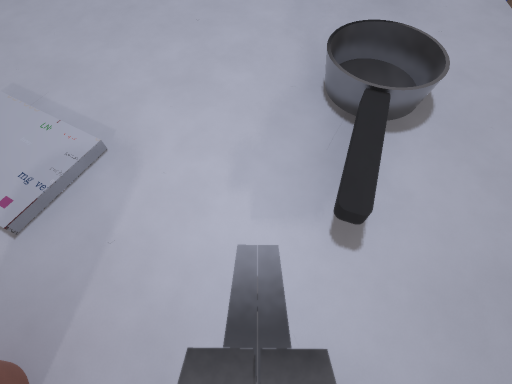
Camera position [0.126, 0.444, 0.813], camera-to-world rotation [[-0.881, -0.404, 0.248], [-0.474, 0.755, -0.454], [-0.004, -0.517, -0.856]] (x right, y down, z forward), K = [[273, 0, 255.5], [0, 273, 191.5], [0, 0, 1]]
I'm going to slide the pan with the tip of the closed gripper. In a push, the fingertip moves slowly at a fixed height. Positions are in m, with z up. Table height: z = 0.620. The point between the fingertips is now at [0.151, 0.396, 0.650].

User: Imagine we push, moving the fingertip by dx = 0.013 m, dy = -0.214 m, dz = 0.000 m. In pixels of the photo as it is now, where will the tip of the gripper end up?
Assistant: [348, 61]

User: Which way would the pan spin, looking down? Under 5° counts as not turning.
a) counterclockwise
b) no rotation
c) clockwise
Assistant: c
